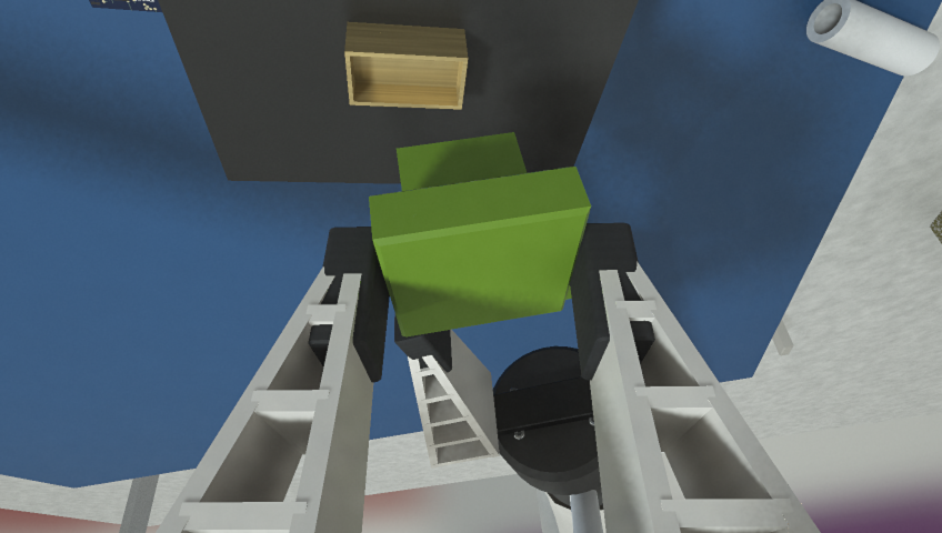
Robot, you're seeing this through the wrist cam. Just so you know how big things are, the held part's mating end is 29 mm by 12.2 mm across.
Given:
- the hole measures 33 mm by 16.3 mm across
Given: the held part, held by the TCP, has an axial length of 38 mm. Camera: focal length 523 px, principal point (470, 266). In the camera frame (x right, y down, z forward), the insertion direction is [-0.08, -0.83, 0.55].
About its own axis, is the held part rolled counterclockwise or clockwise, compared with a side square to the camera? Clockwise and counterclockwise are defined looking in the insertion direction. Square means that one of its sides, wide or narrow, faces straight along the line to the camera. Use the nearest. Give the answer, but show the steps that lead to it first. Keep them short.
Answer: Across its leading end, its midline runs from (402, 163) to (509, 148)
Square to the camera, that would run from (403, 168) to (509, 144)
So it's rolled about 6° clockwise
Answer: Clockwise
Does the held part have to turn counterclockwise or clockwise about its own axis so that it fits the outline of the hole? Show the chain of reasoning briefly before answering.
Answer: Across its leading end, its midline runs from (402, 163) to (509, 148)
Matched to the hole, that would run from (401, 158) to (508, 154)
So it's rolled about 8° counterclockwise
Answer: Clockwise
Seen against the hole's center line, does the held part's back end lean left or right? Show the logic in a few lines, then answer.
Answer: Leading end at (456, 156)
30 mm back along its center line: (477, 252)
If it were straight, that would be at (465, 253)
The difference has a component of 12.7 px right
At about 4.5 px/mm, that's 12.7 / 4.5 = 2.8 mm
Its back end leans asin(2.8 / 30) = 5° that way, so its leading end points left
Answer: Right
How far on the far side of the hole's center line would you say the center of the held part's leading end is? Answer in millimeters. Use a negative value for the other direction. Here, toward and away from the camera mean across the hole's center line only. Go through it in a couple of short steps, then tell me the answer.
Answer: Leading end at (456, 156), hole at (406, 82)
Gap along the axis ≈ 40.3 mm
Pushed straight in, it lands at (447, 58)
Its miss has a component of 22.7 px toward the camera
Scale that way ≈ 2.88 px/mm
Offset = 22.7 / 2.88 = 7.9 mm
Answer: -7.9
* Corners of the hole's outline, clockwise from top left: (349, 55), (463, 61), (458, 105), (353, 101)
